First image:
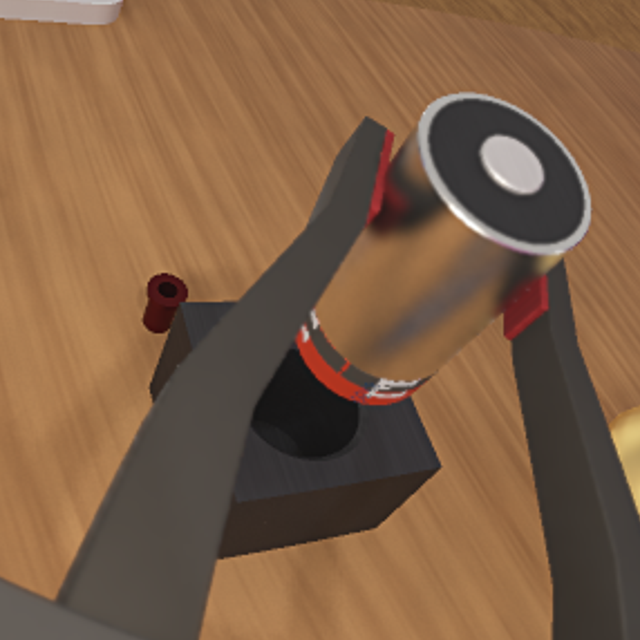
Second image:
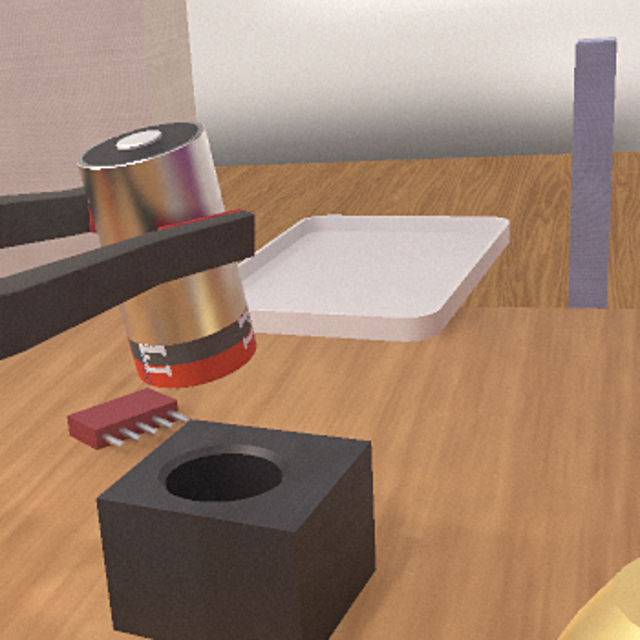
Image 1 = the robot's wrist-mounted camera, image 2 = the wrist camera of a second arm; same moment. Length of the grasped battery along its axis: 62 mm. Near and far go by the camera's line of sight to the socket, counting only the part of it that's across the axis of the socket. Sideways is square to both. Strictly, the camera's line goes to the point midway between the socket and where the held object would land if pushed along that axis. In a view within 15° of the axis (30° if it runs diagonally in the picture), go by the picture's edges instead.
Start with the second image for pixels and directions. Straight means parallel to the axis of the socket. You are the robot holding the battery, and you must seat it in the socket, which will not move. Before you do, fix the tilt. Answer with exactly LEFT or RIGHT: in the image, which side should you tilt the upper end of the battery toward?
RIGHT
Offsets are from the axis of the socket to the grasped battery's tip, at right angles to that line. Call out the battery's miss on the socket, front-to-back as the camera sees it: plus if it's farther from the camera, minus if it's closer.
-4.9 mm
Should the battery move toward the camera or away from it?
away
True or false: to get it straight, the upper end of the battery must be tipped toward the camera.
False
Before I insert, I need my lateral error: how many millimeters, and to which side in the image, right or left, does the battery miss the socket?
4.3 mm, left
